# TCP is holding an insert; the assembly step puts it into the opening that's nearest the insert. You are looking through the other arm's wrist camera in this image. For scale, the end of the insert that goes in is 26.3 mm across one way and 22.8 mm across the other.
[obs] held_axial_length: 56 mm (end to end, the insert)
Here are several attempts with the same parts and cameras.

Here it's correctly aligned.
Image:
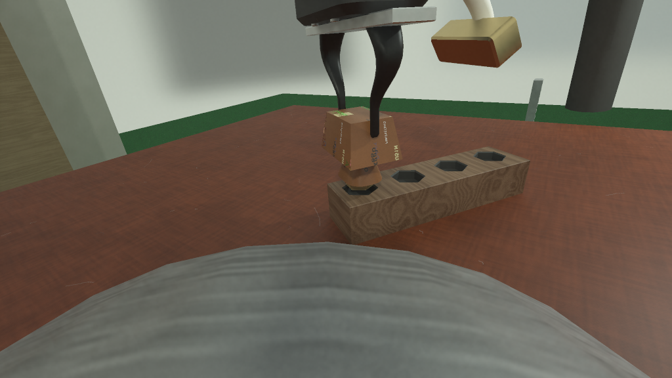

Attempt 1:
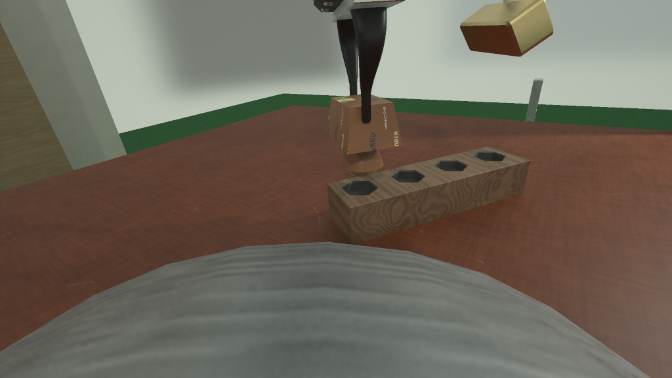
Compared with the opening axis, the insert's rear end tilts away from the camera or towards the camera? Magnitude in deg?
0°

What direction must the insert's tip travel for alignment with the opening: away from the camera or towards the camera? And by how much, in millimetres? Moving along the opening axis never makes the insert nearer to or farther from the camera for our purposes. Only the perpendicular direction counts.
5.8 mm towards

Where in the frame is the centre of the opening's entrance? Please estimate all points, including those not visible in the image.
(359,187)

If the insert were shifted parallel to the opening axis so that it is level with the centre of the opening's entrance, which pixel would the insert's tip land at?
(362,184)

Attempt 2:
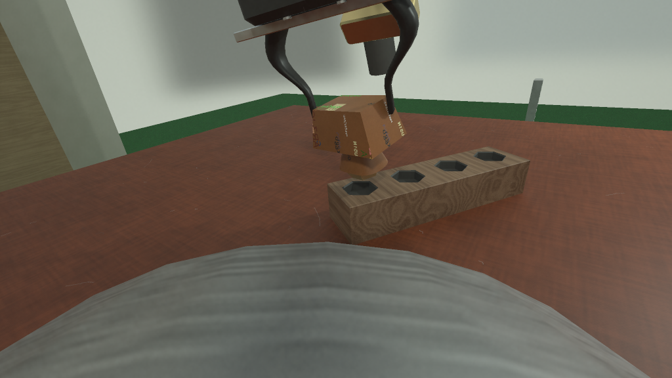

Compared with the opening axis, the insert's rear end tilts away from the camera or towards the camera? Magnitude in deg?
5° towards

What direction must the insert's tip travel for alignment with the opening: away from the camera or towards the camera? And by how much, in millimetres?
0.2 mm away

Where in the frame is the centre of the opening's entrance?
(359,187)

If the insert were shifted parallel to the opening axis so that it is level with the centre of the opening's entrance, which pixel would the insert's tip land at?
(365,187)

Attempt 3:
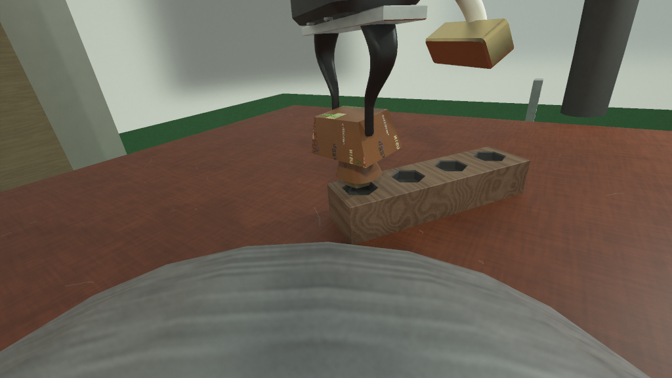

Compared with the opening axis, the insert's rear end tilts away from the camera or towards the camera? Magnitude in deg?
2° towards

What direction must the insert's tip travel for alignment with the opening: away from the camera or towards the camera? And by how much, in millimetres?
3.2 mm towards

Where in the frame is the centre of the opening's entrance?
(359,187)

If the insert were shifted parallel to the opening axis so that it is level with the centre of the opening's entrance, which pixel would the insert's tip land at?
(359,185)

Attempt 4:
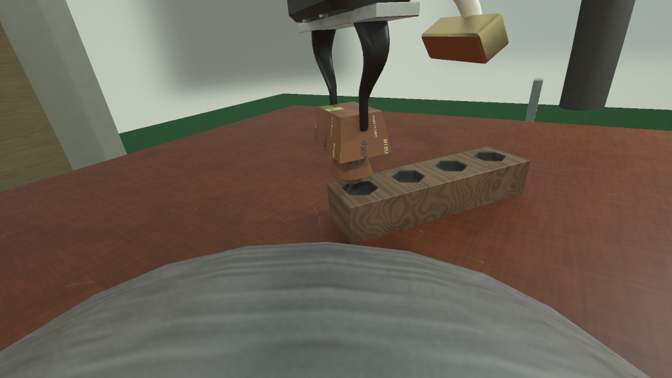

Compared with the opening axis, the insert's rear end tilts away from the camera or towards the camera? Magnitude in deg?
0°

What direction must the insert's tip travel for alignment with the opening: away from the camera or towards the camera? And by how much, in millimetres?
6.1 mm towards

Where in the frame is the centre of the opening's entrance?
(359,187)

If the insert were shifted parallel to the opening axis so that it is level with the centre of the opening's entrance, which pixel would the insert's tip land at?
(351,184)

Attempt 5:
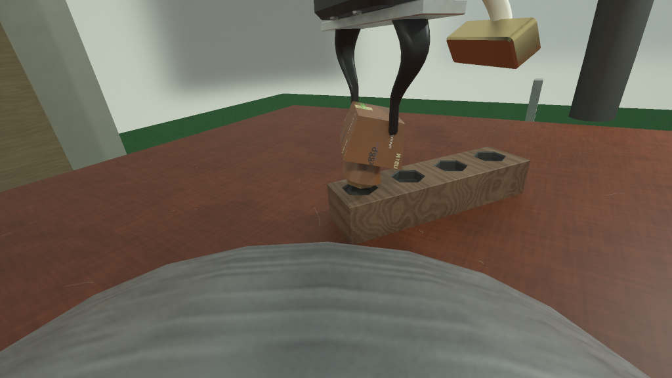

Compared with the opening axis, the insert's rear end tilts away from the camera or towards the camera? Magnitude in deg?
0°

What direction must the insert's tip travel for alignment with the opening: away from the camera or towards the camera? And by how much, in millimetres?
2.7 mm away

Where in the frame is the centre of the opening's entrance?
(359,187)

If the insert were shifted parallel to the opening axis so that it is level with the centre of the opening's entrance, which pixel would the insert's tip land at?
(359,189)

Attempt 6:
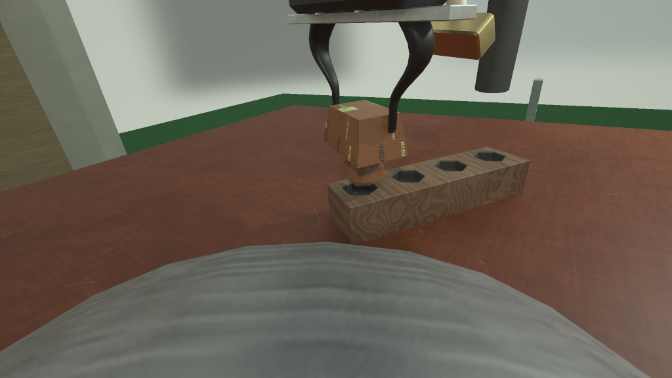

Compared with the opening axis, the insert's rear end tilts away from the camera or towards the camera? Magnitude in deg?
3° towards

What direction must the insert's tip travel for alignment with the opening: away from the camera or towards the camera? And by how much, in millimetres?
0.6 mm away

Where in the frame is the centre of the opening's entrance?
(359,187)

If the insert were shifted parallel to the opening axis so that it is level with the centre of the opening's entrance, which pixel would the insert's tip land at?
(363,187)

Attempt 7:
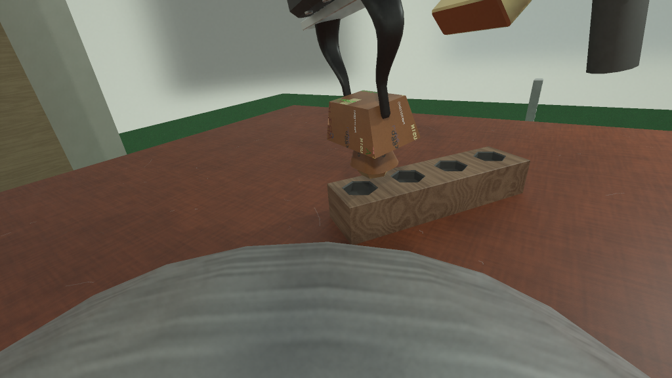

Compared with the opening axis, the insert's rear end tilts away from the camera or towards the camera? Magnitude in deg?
4° towards

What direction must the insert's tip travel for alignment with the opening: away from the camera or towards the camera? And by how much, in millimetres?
2.6 mm away

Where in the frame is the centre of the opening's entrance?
(359,187)

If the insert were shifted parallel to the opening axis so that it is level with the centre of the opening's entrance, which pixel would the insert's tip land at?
(375,188)
